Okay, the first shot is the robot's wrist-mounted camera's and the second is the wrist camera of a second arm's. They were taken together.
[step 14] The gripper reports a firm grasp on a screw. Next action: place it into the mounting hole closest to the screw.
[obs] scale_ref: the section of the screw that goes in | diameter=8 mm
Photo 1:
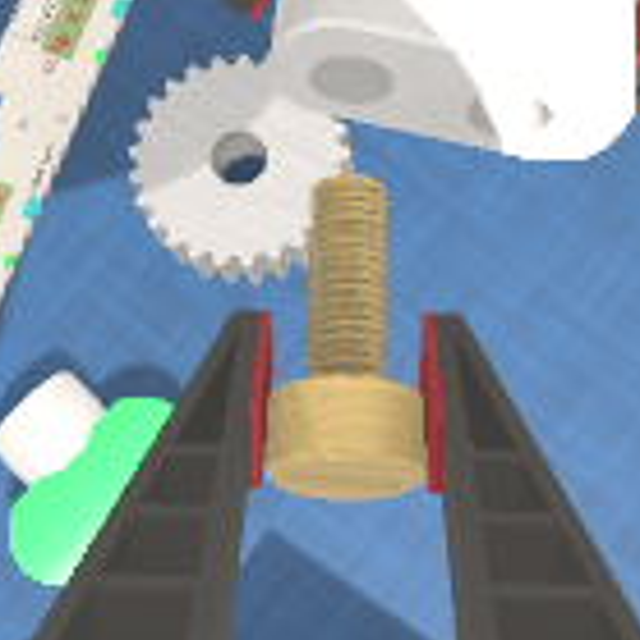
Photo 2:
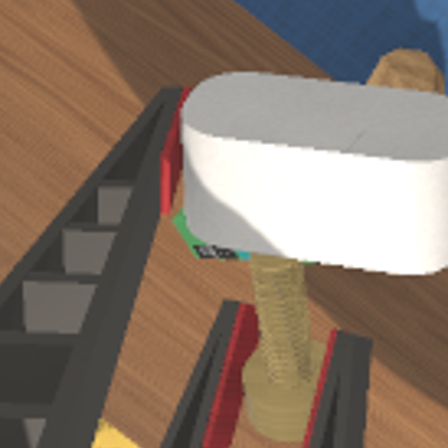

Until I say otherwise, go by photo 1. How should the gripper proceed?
Tilt the screw's tail end 5° left and 3° towards the camera, pivoting on its tip. Move the screw 0.9 mm left and 4.9 mm towards the camera. Then push it straight in.
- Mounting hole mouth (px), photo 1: (351, 80)
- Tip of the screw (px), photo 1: (348, 189)
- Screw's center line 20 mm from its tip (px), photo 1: (346, 371)
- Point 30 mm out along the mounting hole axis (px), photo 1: (323, 342)
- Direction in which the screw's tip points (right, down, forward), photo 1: [0.03, -0.88, 0.47]
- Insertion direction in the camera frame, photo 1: [0.11, -0.85, 0.51]
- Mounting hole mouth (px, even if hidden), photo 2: (253, 210)
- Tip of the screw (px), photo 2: (275, 252)
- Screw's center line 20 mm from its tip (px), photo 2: (288, 355)
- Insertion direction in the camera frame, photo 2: [0.00, -0.92, -0.40]
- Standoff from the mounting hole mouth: 10.3 mm
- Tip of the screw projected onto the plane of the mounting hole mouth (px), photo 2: (274, 194)
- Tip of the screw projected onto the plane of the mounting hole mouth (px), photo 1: (356, 106)
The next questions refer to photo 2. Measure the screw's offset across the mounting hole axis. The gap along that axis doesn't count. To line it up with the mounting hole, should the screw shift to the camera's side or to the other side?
the camera's side
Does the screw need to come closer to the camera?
Yes.
